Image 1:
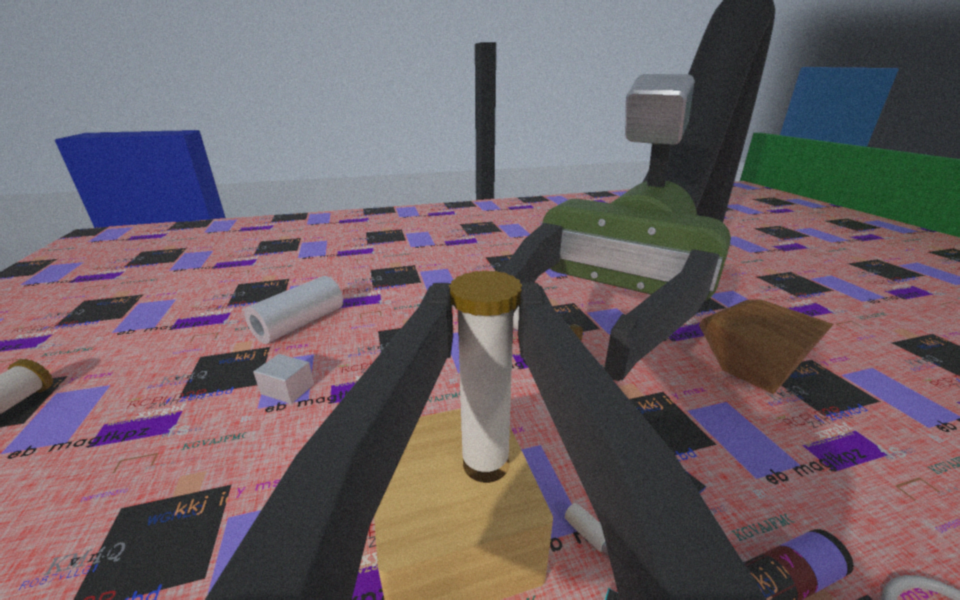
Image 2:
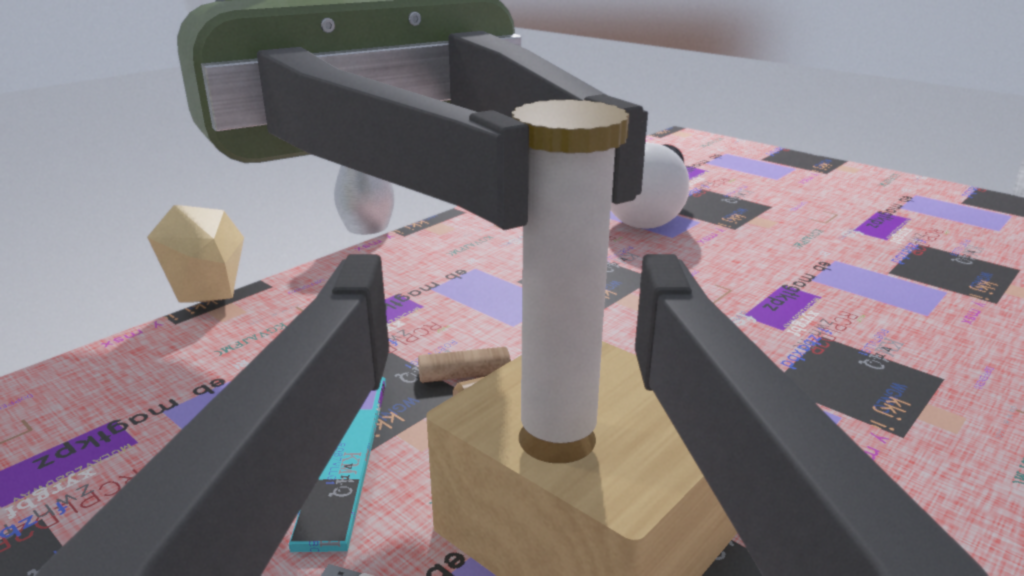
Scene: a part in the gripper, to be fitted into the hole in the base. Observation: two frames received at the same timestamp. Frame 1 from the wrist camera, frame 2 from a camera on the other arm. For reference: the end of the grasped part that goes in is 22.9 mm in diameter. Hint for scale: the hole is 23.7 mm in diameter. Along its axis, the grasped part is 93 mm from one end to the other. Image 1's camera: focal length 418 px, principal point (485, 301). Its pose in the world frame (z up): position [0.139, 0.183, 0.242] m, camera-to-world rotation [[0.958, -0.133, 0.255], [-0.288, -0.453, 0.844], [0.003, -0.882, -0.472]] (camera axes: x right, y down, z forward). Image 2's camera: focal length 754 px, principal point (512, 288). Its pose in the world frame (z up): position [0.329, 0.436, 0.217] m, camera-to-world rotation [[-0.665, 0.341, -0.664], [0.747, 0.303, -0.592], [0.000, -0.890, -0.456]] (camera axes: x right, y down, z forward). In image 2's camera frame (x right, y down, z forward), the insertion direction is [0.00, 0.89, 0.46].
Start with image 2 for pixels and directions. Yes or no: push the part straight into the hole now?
Yes. It's lined up and straight, so slide it straight in.
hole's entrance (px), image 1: (486, 462)
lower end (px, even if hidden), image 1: (485, 453)
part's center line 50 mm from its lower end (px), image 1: (485, 373)
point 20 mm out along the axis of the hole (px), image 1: (486, 433)
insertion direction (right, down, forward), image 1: [0.00, 0.88, 0.47]
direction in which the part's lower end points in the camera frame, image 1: [0.00, 0.88, 0.47]
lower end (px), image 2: (558, 421)
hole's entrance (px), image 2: (557, 437)
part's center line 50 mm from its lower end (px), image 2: (564, 272)
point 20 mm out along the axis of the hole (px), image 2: (558, 383)
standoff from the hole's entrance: 0.63 cm
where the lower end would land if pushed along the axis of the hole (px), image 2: (558, 437)
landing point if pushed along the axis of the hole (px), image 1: (485, 462)
